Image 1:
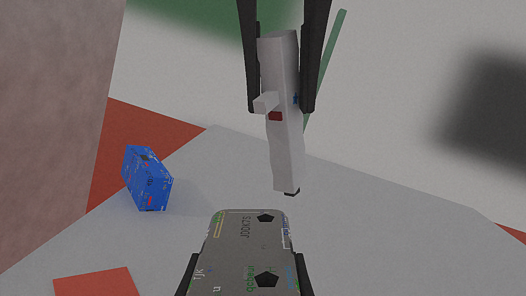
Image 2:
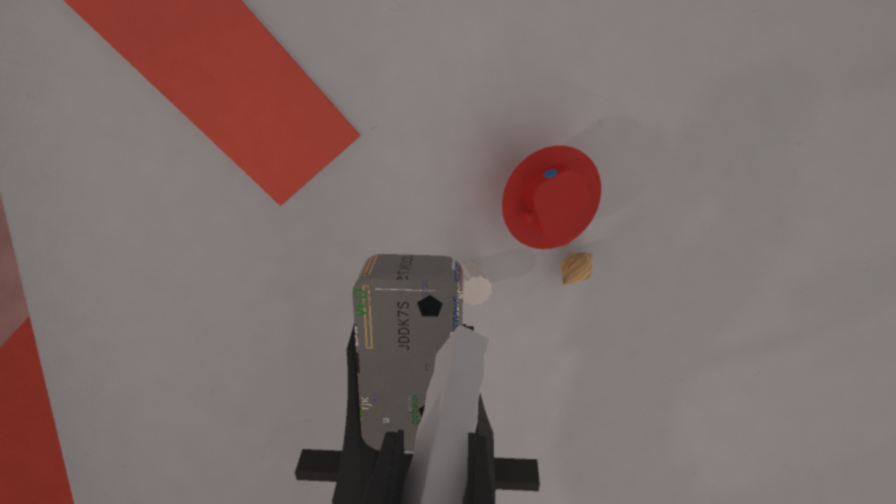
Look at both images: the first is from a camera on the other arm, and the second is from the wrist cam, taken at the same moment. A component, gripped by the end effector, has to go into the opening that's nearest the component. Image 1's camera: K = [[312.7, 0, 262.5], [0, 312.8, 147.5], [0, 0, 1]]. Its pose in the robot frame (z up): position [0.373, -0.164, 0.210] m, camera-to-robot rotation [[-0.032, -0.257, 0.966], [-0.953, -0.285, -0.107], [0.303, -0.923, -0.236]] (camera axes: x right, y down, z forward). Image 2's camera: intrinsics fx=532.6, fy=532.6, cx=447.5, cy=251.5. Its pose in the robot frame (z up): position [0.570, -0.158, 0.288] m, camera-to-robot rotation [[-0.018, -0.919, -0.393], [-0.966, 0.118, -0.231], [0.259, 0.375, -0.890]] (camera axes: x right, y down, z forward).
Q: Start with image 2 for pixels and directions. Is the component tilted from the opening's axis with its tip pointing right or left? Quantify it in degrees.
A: Right, 6°

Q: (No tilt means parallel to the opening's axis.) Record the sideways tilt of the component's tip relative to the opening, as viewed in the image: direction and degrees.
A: Right, 6°

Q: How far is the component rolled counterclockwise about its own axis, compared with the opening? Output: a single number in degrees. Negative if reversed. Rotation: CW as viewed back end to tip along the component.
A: -27

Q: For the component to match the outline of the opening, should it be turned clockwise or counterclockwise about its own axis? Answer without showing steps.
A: Counterclockwise

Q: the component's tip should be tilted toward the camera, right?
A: no
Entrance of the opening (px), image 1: [265, 218]
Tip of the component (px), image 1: [291, 192]
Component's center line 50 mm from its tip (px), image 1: [280, 70]
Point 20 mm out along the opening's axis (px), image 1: [265, 173]
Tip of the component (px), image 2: [464, 334]
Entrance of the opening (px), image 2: [429, 306]
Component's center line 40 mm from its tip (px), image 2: [438, 464]
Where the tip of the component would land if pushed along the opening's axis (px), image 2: [465, 312]
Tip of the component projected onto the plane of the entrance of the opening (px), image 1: [290, 219]

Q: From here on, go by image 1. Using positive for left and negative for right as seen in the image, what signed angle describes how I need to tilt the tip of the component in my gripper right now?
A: 6°

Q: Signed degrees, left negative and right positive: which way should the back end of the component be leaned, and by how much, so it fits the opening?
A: +6°
